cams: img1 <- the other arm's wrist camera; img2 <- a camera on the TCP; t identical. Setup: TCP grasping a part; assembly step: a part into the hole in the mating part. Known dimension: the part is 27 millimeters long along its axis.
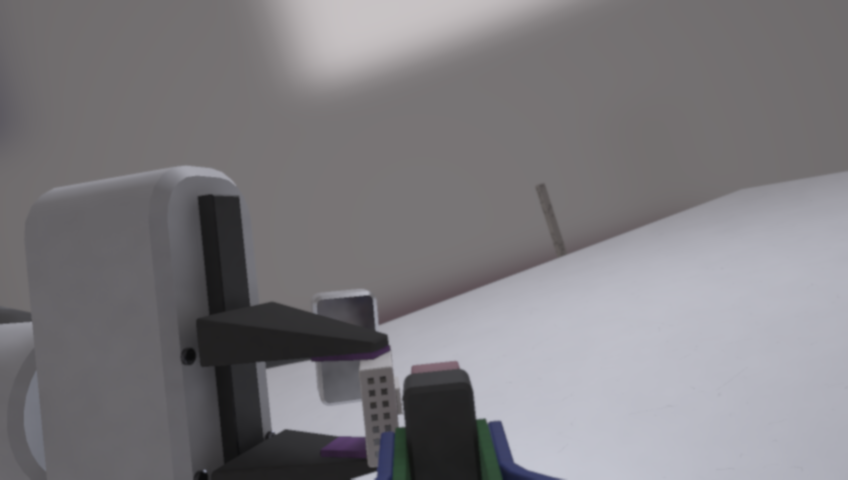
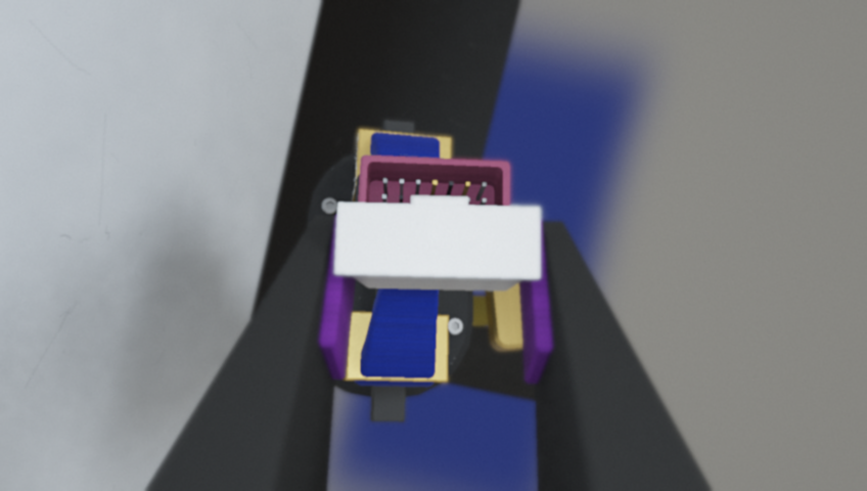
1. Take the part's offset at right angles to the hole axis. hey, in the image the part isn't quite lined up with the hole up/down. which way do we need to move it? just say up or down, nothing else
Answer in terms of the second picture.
up
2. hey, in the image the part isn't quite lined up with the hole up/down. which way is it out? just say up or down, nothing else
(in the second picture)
down
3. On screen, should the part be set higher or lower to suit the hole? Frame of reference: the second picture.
higher
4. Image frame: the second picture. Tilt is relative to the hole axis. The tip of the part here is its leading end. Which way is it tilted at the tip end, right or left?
right
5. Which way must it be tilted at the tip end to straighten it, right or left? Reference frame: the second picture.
left
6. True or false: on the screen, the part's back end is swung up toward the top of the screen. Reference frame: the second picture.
False
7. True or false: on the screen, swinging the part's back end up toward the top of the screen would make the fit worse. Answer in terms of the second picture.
False
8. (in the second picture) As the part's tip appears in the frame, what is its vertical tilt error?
Tip tilted up
